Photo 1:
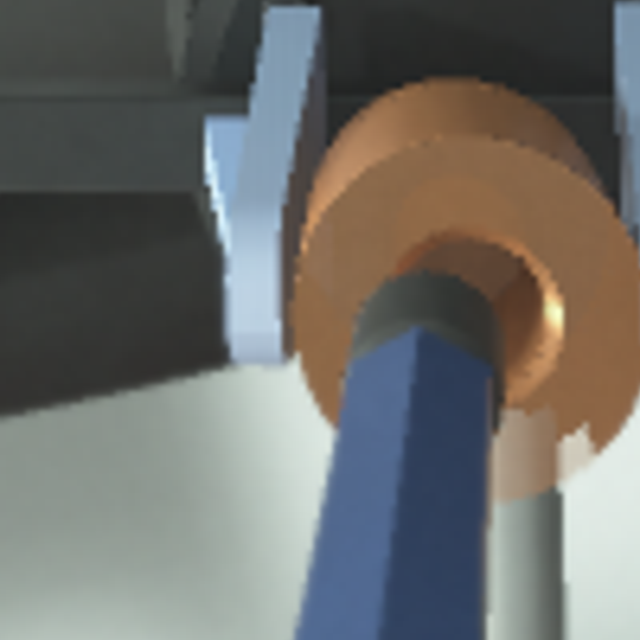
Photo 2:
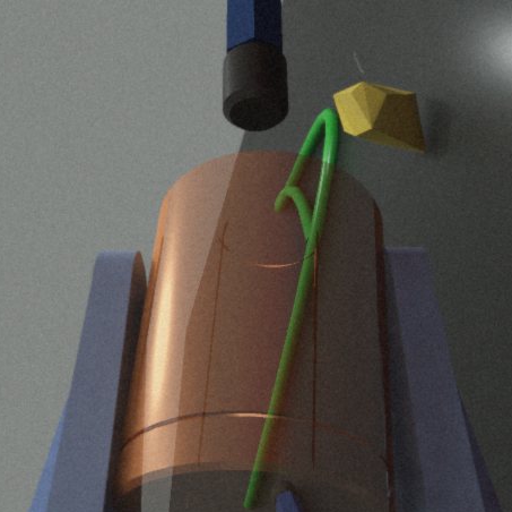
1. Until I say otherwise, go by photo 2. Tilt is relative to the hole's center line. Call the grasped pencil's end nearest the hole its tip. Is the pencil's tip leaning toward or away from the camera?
It's leaning away from the camera.
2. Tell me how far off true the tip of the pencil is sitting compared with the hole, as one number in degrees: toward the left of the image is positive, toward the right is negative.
-4°
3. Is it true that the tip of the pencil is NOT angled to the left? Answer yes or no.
yes
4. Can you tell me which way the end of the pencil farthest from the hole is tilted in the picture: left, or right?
Left
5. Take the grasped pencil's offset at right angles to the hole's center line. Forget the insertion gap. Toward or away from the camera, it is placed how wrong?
Too far away from the camera
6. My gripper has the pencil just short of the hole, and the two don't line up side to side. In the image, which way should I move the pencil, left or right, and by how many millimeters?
Right, 3 mm
